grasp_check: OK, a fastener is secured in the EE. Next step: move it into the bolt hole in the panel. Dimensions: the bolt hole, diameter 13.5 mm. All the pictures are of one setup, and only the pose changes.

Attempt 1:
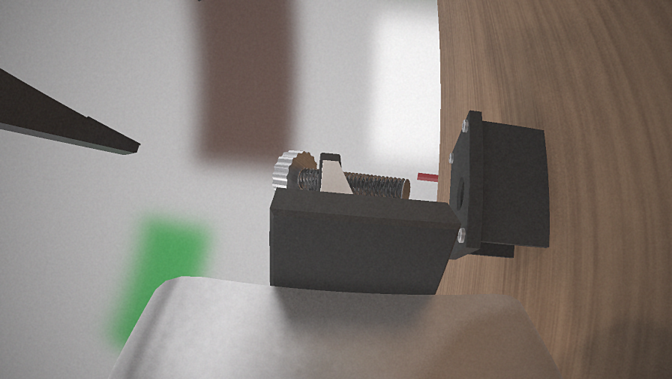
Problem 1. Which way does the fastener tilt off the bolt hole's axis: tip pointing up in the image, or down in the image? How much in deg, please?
1 degree down
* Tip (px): (406, 191)
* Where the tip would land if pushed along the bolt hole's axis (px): (463, 198)
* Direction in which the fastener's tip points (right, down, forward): [0.86, 0.12, -0.50]

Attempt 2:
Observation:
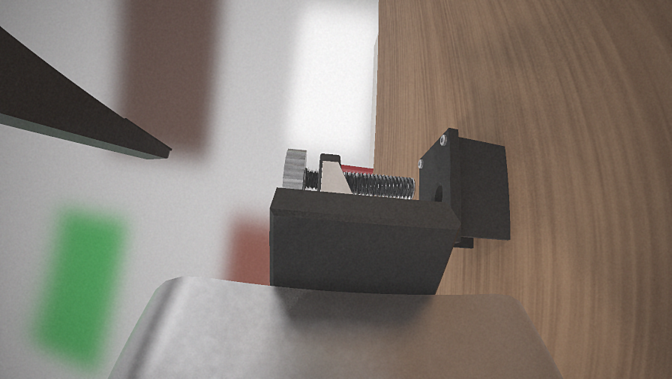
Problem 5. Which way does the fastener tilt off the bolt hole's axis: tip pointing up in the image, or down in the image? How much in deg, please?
2 degrees up
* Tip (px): (412, 189)
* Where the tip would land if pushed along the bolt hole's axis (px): (444, 193)
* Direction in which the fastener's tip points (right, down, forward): [0.99, 0.09, 0.05]

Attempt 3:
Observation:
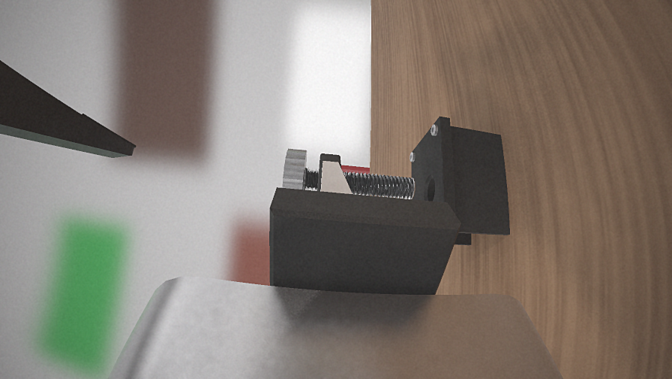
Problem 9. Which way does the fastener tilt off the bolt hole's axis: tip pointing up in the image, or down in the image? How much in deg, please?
0 degrees
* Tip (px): (412, 189)
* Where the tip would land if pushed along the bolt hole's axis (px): (429, 190)
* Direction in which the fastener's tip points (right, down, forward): [0.99, 0.09, 0.05]

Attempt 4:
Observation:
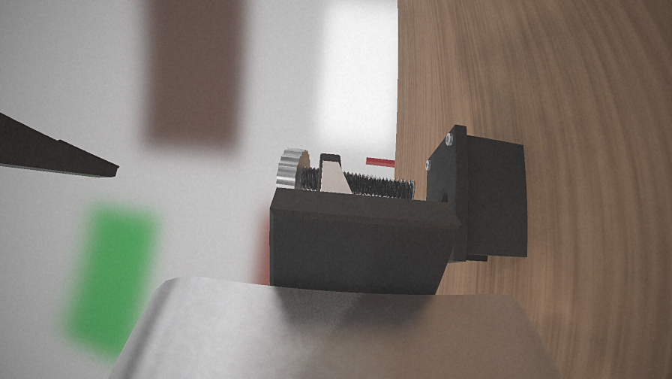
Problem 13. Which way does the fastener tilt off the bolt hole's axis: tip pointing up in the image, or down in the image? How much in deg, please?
1 degree down
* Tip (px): (413, 192)
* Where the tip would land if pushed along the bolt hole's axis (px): (440, 195)
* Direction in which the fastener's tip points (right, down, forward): [0.98, 0.13, -0.16]
